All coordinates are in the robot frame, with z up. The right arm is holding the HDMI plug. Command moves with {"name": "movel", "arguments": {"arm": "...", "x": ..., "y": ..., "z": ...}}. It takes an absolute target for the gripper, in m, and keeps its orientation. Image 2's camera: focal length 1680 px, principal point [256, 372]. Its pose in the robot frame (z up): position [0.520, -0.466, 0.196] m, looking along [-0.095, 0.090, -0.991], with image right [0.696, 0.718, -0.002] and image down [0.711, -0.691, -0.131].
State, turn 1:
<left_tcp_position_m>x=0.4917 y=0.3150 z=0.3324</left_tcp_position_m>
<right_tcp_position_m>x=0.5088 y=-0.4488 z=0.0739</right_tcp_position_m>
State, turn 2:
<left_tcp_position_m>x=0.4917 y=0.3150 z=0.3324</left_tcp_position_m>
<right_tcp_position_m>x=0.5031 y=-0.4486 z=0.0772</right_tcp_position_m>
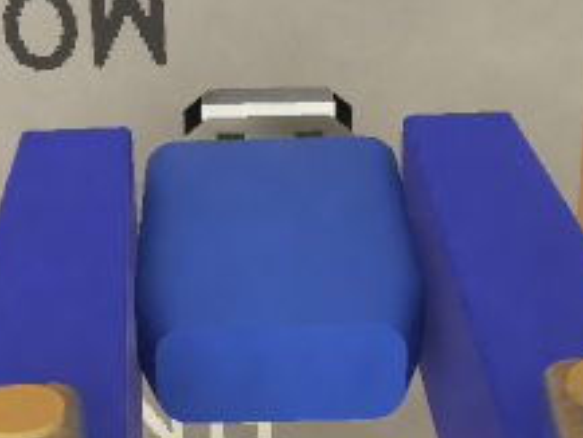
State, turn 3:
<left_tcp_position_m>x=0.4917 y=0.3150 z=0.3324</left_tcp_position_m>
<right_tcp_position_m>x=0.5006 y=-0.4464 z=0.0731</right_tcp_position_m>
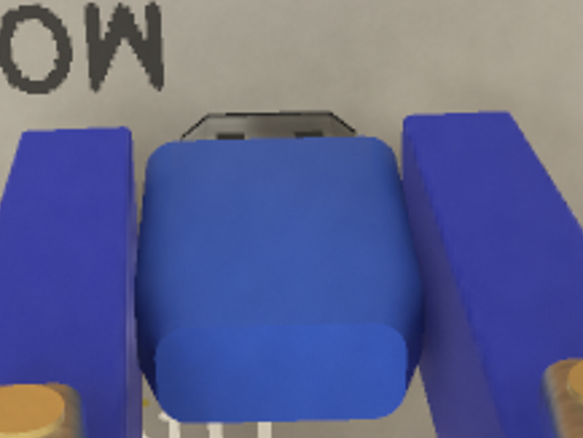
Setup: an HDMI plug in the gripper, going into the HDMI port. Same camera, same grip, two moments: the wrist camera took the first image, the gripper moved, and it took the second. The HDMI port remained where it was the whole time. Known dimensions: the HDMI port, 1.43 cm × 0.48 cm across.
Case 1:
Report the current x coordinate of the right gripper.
0.5006
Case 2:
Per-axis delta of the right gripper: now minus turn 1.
x=-0.0082 y=0.0024 z=-0.0008
